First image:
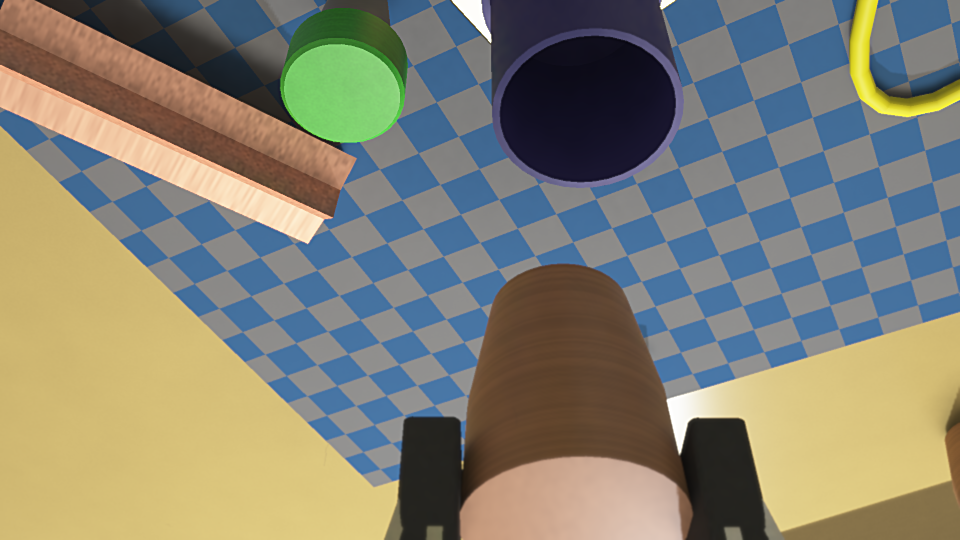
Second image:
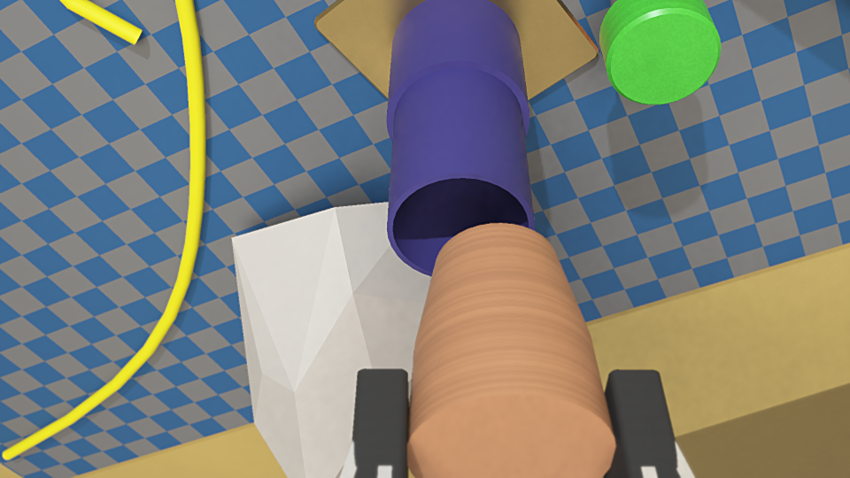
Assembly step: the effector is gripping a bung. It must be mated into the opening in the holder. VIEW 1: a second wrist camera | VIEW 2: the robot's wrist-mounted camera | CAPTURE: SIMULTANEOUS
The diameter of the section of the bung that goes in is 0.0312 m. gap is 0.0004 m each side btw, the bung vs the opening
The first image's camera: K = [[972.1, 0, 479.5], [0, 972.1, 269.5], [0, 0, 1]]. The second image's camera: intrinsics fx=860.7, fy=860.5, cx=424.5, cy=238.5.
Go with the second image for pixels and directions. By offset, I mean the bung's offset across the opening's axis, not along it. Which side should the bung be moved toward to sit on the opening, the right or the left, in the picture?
left
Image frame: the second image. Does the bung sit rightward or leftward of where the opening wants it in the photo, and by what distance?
Rightward, 7.2 mm
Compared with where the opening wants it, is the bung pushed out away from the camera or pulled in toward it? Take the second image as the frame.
Pulled in
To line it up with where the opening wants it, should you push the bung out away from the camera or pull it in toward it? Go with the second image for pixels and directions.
Push out
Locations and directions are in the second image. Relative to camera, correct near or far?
Far
